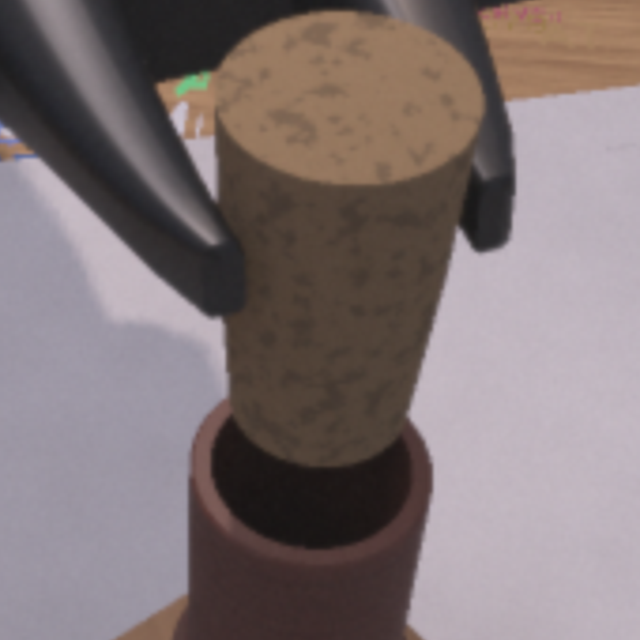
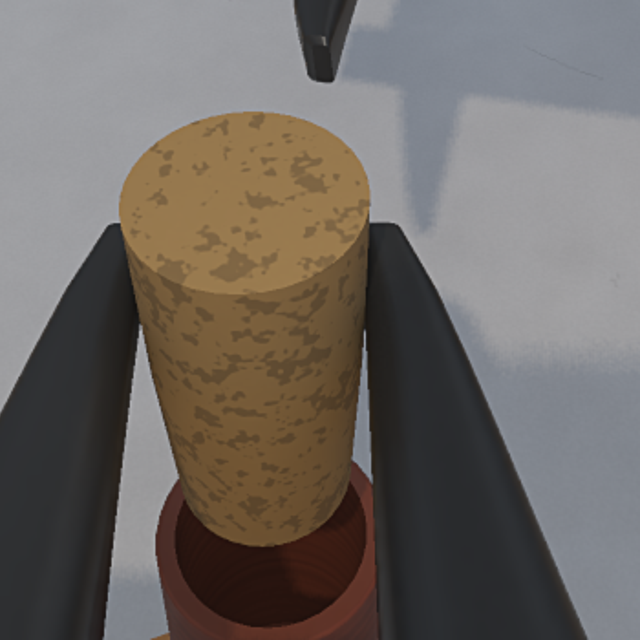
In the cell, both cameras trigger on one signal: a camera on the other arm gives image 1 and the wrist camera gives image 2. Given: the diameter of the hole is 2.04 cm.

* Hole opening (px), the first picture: (310, 464)
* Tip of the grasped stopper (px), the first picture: (318, 394)
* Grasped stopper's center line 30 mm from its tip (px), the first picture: (341, 163)
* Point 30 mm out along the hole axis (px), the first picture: (332, 259)
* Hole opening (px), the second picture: (270, 530)
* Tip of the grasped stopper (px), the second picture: (265, 463)
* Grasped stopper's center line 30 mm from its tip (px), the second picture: (249, 257)
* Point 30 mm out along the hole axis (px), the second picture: (255, 343)
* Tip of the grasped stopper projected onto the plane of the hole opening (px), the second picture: (270, 528)
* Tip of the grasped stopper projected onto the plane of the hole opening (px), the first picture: (311, 465)

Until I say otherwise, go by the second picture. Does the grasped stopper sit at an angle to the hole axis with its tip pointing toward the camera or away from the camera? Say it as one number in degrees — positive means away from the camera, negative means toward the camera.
0

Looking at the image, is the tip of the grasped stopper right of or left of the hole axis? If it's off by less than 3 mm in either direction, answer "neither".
neither

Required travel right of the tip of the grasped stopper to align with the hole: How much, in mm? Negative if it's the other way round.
0
